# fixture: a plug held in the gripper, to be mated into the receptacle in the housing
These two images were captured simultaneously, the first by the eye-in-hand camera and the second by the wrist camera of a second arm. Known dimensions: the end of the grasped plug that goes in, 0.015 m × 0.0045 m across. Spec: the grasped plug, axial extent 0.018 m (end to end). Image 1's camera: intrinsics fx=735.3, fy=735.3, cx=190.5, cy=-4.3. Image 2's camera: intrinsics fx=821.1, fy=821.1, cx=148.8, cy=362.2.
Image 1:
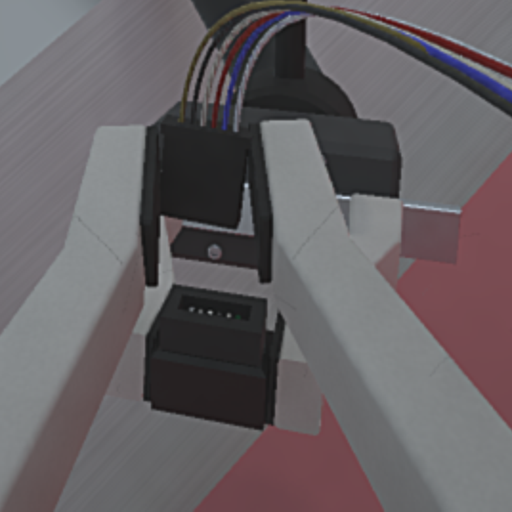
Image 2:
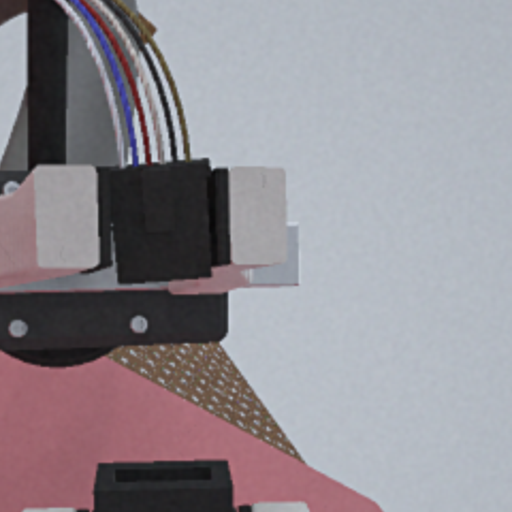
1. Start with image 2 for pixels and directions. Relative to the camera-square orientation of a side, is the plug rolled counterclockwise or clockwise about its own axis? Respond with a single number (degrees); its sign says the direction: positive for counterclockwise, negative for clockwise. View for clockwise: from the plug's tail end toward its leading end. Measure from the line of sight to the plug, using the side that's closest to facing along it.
-1
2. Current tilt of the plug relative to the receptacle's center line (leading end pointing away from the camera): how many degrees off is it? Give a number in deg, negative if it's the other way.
6
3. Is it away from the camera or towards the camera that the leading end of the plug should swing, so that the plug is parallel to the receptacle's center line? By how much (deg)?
Towards, 6°
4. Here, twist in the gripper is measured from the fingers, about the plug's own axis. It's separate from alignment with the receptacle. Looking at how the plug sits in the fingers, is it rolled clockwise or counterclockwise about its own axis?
Clockwise
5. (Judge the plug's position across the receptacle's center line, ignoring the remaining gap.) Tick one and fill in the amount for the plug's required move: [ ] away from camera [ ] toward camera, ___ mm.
Toward camera, 12.1 mm
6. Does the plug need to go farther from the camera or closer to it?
Closer to the camera, by 12.1 mm.
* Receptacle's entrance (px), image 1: (214, 307)
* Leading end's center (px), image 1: (199, 218)
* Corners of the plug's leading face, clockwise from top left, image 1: (163, 205), (240, 220), (237, 231), (157, 216)
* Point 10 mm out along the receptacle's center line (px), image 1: (215, 266)
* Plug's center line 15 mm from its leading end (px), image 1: (206, 142)
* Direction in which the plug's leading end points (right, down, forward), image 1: [-0.09, 0.98, 0.19]
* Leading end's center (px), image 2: (164, 278)
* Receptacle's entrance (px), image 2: (162, 474)
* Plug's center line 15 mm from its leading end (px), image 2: (157, 184)
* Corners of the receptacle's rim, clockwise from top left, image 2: (115, 469), (210, 467), (212, 479), (113, 482)
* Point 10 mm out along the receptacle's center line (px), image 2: (161, 414)
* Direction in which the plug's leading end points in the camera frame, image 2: [0.09, 0.92, 0.37]
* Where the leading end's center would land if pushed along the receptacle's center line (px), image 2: (169, 445)
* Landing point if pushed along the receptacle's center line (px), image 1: (197, 347)
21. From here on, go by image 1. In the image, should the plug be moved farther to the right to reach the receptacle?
Yes
